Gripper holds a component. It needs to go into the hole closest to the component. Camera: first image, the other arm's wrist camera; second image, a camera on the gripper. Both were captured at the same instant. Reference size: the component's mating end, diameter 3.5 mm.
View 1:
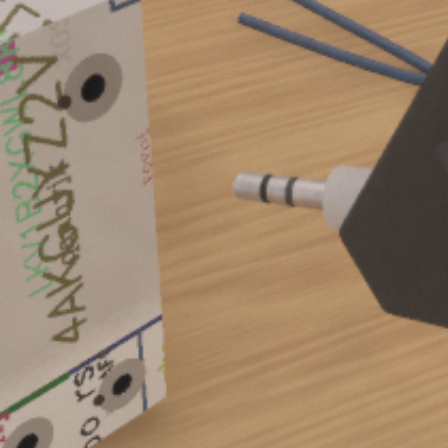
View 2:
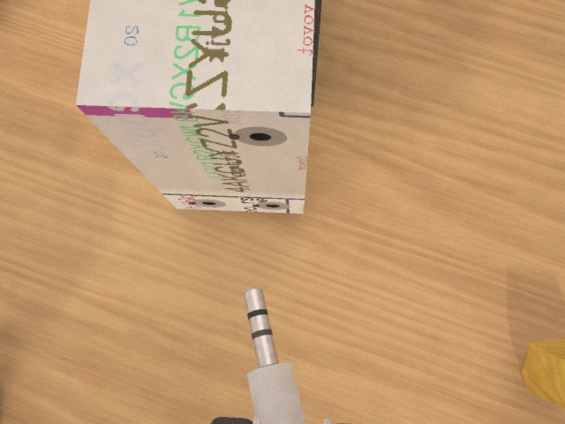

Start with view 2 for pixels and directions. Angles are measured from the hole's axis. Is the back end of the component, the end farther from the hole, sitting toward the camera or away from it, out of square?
Toward the camera
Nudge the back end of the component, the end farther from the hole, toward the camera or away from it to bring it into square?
Away from it
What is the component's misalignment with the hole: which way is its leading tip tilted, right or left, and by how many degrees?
Left, 15 degrees
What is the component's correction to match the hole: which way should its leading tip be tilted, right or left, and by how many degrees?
Right, 15 degrees
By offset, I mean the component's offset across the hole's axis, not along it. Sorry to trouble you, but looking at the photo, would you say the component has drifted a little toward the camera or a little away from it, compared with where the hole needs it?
away
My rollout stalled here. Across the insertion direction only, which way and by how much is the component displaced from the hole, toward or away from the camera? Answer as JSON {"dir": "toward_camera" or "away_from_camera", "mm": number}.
{"dir": "away_from_camera", "mm": 1.3}
